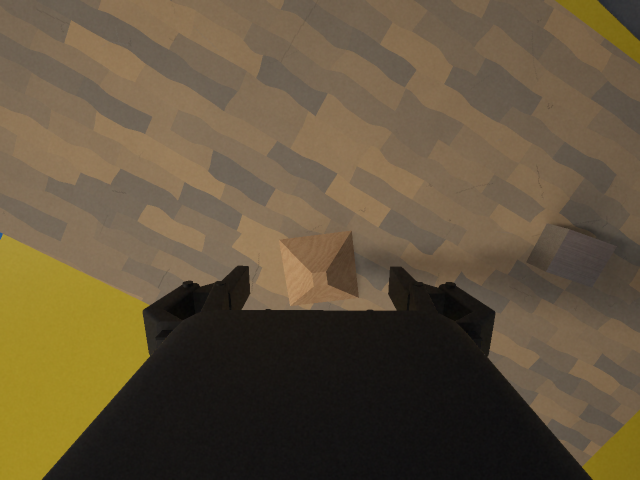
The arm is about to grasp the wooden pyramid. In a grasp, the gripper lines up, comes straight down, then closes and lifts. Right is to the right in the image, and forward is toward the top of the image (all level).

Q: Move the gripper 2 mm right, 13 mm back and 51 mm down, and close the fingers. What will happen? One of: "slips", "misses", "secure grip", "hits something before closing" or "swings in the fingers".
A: slips

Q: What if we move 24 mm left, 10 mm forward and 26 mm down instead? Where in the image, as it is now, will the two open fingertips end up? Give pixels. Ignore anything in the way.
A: (221, 249) and (344, 250)

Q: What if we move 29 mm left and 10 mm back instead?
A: (201, 296) and (338, 296)

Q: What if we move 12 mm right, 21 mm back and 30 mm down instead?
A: (278, 291) and (395, 292)

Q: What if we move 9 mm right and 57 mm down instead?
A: (278, 251) and (383, 252)

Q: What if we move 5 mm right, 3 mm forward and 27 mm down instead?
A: (265, 259) and (386, 260)

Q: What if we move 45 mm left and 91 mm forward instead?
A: (149, 109) and (309, 110)

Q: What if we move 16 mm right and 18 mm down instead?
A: (281, 269) and (408, 269)

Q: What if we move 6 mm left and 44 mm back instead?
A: (243, 347) and (375, 347)
